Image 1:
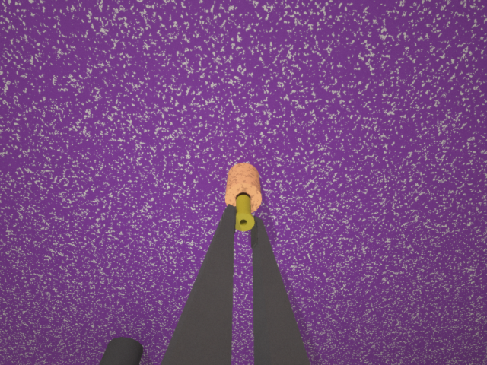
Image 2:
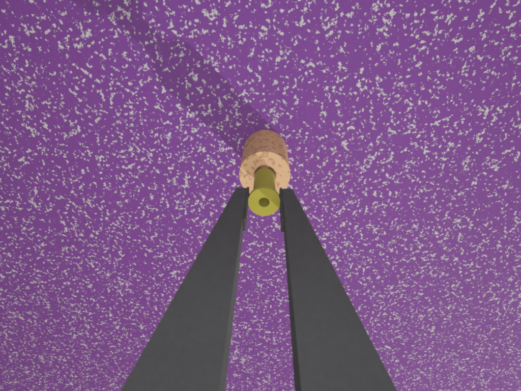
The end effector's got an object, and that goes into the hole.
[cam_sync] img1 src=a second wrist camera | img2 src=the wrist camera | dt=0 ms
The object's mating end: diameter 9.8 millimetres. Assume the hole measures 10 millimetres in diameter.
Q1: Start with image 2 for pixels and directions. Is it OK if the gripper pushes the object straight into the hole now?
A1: Yes. It's lined up and straight, so guide it straight in.
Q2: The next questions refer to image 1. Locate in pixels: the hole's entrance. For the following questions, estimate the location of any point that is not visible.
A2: (243, 199)
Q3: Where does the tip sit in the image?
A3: (243, 201)
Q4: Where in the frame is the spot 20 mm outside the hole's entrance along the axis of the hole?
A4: (243, 216)
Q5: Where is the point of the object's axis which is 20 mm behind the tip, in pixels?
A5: (243, 219)
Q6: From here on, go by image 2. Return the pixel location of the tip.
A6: (264, 177)
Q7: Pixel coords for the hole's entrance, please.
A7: (264, 175)
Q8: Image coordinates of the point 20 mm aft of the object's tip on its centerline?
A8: (264, 198)
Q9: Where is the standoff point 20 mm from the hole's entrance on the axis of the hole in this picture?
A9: (264, 195)
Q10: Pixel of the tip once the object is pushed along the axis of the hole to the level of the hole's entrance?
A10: (264, 175)
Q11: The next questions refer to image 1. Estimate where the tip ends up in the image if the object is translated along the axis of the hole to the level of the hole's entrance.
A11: (243, 199)
